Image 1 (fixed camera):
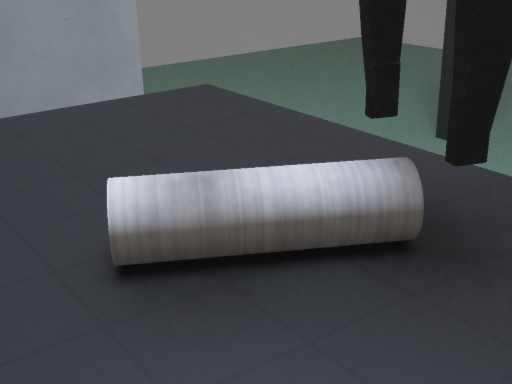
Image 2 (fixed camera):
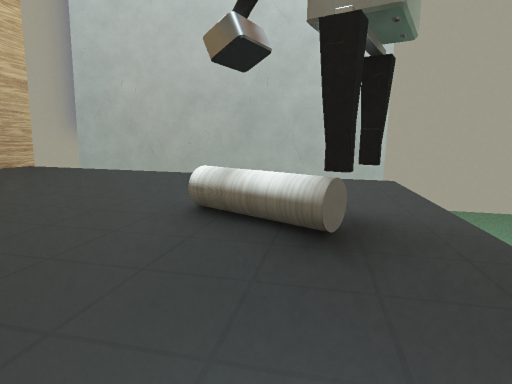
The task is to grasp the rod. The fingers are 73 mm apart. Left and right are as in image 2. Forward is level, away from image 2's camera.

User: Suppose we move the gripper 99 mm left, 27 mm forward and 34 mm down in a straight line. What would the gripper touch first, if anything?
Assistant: The rod
